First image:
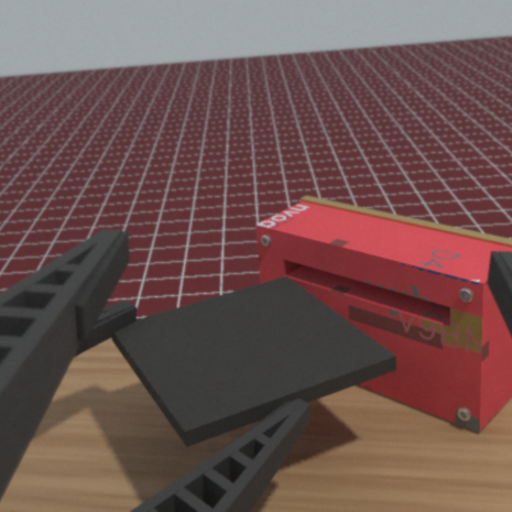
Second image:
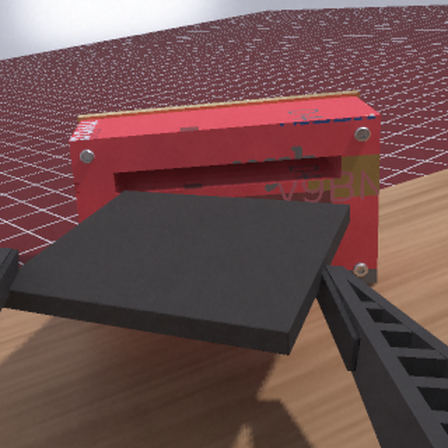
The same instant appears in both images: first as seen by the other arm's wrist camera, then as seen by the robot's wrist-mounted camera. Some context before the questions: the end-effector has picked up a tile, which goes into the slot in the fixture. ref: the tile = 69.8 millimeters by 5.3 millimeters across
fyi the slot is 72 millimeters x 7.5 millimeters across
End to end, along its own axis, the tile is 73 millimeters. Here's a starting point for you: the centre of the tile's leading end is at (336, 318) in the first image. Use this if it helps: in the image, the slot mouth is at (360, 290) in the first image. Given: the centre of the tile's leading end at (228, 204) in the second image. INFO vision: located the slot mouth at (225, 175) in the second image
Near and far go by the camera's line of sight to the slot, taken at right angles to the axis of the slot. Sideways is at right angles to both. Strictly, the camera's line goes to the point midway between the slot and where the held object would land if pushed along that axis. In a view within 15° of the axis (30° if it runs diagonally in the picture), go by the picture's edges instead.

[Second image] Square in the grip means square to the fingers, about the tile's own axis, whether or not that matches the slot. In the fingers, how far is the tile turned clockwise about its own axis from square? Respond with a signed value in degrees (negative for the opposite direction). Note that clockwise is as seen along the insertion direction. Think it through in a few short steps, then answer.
Across its leading end, its midline runs from (125, 197) to (350, 213)
Square in the fingers, that would run from (125, 185) to (348, 227)
So it's rolled about 7° counterclockwise
So: -7
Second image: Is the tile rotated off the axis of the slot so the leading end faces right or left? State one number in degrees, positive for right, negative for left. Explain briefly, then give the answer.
Leading end at (228, 204)
50 mm back along its center line: (166, 273)
If it were straight, that would be at (243, 275)
The difference has a component of 76.2 px left
At about 4.21 px/mm, that's 76.2 / 4.21 = 18.1 mm
Its back end leans asin(18.1 / 50) = 21° that way, so its leading end points right
So: +21
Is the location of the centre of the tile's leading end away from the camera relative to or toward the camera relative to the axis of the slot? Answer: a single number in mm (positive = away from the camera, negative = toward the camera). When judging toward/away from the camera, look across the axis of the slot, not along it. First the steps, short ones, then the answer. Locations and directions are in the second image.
The second image: leading end at (228, 204), slot at (225, 175)
The first image: leading end at (336, 318), slot at (360, 290)
Let g be the gap along the axis, d the offset away from the second image's camera, and s the offset to the right in the second image
s ≈ -1.0 mm
In the second image it looks 8.9 mm out along the axis: 0.3 g + 0.95 d + 0.01 s = 8.9
In the first image it looks 12.6 mm out along the axis: 0.68 g + 0.4 d - 0.62 s = 12.6
Solving: g = 14.9 mm, d = 4.7 mm
So: +4.7
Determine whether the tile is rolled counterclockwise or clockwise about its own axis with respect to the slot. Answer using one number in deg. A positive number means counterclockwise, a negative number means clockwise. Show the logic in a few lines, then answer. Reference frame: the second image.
Across its leading end, its midline runs from (125, 197) to (350, 213)
Matched to the slot, that would run from (125, 198) to (350, 212)
So it's rolled about 0°
So: 0
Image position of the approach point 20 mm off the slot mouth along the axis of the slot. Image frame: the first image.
(328, 311)
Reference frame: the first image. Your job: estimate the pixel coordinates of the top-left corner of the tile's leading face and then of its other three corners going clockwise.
(287, 275), (396, 355), (397, 370), (287, 287)
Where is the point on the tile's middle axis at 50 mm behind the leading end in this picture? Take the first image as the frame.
(209, 359)
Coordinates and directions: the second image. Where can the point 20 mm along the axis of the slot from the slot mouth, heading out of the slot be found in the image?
(230, 195)
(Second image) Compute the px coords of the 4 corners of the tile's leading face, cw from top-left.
(124, 190), (350, 204), (349, 221), (126, 205)
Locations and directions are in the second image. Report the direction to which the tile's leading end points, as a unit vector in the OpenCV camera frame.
[0.47, -0.33, 0.82]
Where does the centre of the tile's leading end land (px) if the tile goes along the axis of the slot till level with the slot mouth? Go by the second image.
(225, 189)
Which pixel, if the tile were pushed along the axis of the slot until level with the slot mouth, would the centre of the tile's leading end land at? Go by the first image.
(359, 301)
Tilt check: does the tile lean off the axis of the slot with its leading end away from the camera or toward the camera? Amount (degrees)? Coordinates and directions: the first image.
toward, 16°
